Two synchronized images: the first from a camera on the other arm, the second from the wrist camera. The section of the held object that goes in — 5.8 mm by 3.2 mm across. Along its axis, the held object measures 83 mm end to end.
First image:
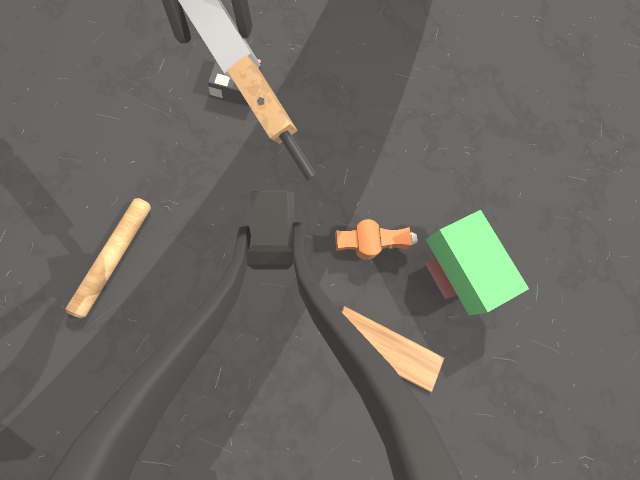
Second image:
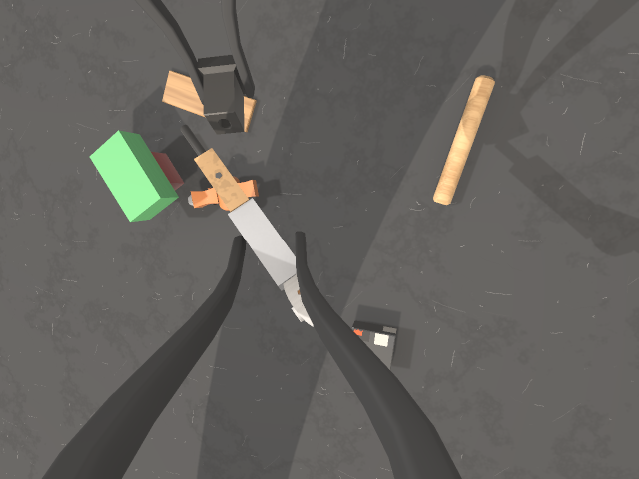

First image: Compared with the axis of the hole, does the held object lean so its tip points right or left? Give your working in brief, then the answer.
Tip at (311, 178)
50 mm back along its center line: (222, 36)
If it were straight, that would be at (309, 4)
The difference has a component of 88.5 px left
At about 3.41 px/mm, that's 88.5 / 3.41 = 26.0 mm
Its back end leans asin(26.0 / 50) = 31° that way, so its tip points right
Answer: right

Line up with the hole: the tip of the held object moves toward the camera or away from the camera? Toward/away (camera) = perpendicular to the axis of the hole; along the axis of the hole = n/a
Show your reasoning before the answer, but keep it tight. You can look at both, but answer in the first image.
The first image: tip at (311, 178), hole at (273, 191)
The second image: tip at (185, 129), hole at (224, 123)
Let g be the gap along the axis, d the offset away from the first image's camera, and s the offset to the right in the first image
s ≈ 12.2 mm
In the first image it looks 4.0 mm out along the axis: 1.0 g - 0.05 d = 4.0
In the second image it looks 2.7 mm out along the axis: 0.85 g + 0.47 d + 0.22 s = 2.7
Solving: g = 3.7 mm, d = -6.6 mm
Answer: away

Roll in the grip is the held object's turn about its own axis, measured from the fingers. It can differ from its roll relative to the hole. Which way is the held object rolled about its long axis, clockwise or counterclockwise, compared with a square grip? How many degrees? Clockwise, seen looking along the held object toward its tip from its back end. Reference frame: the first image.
counterclockwise, 1 degree

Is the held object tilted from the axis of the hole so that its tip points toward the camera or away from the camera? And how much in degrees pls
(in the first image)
toward, 5 degrees
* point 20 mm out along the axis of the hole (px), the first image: (271, 127)
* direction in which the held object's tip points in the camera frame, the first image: [0.53, 0.84, 0.03]
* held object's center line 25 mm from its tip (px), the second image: (221, 181)
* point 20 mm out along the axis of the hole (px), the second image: (225, 173)
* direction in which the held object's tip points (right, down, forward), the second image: [-0.58, -0.78, 0.22]
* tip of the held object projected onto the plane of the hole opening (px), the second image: (185, 120)
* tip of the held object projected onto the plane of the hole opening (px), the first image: (312, 190)

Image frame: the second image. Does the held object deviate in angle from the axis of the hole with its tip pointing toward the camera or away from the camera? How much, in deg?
away, 12 degrees

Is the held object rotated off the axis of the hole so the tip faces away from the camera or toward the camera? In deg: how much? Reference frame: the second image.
away, 12 degrees
